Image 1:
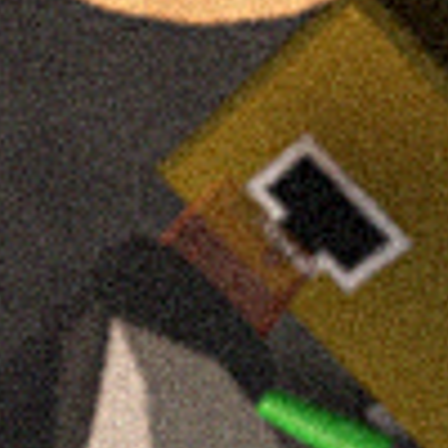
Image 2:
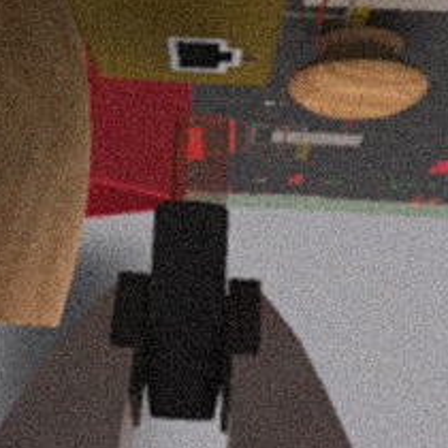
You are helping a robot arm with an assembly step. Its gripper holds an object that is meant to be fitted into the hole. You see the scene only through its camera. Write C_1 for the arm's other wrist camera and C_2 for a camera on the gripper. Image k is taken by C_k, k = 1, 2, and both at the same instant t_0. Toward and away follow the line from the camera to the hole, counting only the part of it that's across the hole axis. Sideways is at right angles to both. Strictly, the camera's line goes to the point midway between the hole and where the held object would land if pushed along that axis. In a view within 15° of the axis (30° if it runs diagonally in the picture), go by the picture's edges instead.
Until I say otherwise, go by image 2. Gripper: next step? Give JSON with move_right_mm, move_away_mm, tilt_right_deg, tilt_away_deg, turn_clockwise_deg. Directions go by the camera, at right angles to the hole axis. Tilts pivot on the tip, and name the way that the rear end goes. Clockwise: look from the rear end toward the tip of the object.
{"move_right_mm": -0.4, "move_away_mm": -4.2, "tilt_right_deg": -1, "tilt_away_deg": 1, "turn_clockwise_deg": 0}
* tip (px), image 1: (253, 234)
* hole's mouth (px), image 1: (327, 214)
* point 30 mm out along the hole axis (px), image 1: (192, 386)
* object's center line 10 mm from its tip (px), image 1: (207, 292)
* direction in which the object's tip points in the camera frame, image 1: [0.47, -0.54, 0.70]
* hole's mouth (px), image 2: (198, 55)
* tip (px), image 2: (196, 122)
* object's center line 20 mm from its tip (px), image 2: (191, 240)
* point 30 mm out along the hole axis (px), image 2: (186, 238)
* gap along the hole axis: 0.99 cm
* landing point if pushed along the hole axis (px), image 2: (200, 64)
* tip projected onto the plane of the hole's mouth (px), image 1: (295, 184)
